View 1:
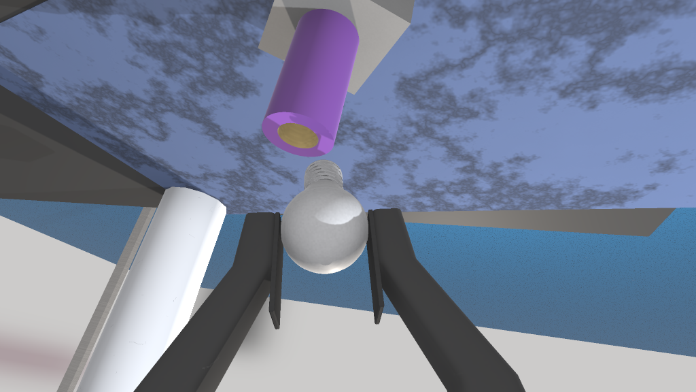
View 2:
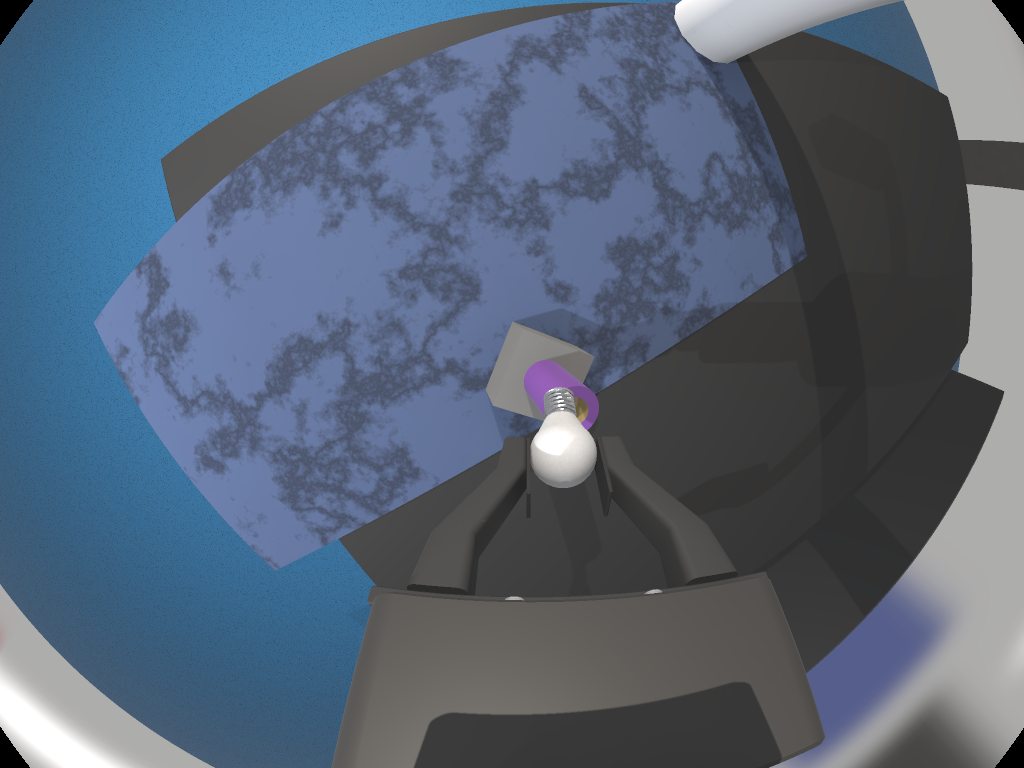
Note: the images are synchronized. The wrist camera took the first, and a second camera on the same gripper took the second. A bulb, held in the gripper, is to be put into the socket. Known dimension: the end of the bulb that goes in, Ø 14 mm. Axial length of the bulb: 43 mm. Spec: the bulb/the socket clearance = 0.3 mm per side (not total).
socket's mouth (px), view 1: (297, 136)
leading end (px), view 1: (323, 174)
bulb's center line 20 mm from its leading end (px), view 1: (324, 208)
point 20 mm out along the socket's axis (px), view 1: (283, 185)
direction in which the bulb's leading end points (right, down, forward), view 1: [-0.07, -0.59, 0.81]
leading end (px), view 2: (559, 396)
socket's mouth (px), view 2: (574, 411)
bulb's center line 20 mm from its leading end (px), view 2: (561, 433)
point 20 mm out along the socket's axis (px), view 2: (590, 428)
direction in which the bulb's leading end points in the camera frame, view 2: [0.02, -0.73, 0.69]
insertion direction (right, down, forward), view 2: [-0.21, -0.31, 0.93]
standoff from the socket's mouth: 7 mm
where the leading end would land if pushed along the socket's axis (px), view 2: (554, 391)
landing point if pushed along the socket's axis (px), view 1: (327, 158)
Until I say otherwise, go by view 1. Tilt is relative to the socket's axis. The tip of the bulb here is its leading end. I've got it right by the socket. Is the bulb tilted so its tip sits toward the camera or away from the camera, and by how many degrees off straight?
Tip away from the camera, 30°
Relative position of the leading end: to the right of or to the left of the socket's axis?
right
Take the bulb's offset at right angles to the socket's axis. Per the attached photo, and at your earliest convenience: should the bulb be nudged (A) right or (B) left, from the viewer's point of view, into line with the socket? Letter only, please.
B
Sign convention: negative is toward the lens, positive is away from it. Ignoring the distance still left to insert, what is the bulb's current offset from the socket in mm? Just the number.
9
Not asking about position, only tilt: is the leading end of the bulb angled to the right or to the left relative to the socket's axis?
left
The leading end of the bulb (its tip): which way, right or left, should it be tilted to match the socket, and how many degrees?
Right, 7°
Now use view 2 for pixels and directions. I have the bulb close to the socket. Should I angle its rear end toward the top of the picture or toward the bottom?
Top
